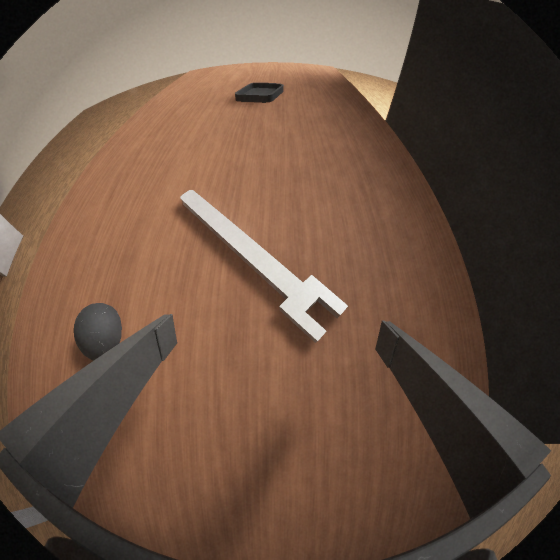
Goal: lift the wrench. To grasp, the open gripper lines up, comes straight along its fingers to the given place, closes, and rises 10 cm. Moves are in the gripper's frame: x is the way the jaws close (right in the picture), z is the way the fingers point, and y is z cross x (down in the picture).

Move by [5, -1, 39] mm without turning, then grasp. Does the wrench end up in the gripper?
No

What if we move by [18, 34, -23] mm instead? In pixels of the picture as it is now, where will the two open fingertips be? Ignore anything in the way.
[203, 413] and [406, 408]

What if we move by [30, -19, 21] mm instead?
[238, 284] and [412, 288]

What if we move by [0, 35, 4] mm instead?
[188, 377] and [362, 383]

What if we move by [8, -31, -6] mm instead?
[176, 273] and [408, 280]

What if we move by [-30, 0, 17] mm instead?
[145, 311] and [316, 321]

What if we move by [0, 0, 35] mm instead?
[197, 304] and [357, 309]

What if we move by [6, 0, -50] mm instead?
[133, 398] and [440, 400]
